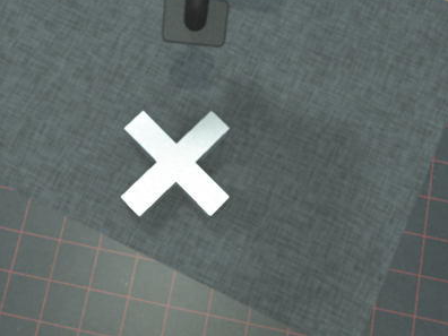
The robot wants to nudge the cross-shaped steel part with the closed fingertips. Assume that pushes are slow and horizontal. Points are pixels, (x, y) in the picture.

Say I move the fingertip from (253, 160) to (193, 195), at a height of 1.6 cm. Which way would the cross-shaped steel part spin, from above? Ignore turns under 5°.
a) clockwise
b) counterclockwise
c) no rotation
a
